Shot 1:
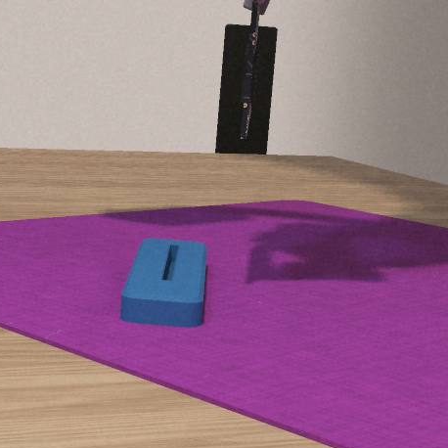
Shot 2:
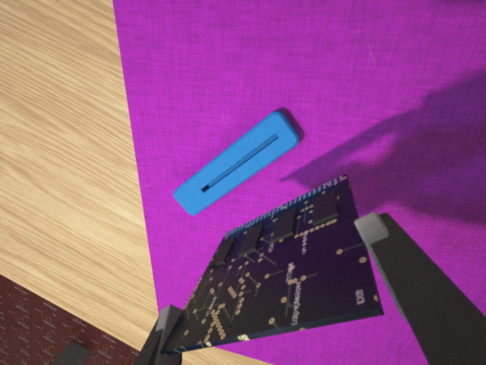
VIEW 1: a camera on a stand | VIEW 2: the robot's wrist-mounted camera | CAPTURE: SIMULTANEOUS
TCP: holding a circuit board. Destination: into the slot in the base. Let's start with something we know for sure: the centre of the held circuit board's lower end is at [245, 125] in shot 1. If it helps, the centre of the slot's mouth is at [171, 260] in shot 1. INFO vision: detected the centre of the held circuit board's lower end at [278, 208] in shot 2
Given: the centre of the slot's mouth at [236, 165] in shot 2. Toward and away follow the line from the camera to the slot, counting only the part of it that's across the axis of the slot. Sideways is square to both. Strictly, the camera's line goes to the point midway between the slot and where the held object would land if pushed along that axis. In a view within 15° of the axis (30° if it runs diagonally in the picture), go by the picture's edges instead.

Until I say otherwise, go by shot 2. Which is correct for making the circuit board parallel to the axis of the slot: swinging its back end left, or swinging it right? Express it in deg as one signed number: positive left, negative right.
-2
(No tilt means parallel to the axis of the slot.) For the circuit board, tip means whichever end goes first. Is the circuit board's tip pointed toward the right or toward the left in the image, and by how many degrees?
Toward the right, 2°
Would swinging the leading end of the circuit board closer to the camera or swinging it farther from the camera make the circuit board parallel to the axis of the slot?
farther
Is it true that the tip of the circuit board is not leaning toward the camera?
No
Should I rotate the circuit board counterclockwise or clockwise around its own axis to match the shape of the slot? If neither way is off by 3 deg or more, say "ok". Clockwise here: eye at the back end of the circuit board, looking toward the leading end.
ok
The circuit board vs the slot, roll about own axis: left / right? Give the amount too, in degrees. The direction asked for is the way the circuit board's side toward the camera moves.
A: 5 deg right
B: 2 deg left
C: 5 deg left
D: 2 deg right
D
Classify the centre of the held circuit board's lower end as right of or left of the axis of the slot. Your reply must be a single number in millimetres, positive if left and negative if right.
-26.5
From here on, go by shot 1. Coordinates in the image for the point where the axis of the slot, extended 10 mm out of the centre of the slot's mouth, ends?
[173, 227]
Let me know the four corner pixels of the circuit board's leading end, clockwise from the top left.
[245, 113], [250, 113], [246, 139], [240, 138]
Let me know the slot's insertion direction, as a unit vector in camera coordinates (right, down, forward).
[-0.07, 0.98, 0.20]
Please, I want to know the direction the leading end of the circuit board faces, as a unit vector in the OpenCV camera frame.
[-0.07, 0.96, 0.27]
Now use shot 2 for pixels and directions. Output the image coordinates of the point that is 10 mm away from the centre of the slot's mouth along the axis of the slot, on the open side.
[231, 172]
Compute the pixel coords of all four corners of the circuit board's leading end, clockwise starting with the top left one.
[227, 232], [343, 174], [346, 177], [229, 234]
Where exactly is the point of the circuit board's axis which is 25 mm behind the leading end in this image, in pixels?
[266, 251]
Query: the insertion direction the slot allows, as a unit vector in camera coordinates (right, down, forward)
[0.23, -0.40, 0.89]
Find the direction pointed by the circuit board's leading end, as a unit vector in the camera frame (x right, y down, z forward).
[0.28, -0.43, 0.86]
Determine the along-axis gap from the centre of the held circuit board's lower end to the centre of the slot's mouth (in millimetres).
39.9
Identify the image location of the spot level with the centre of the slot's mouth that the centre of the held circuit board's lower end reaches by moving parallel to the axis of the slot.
[285, 172]
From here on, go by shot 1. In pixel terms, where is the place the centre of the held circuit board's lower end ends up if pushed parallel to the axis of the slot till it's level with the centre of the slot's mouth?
[235, 253]
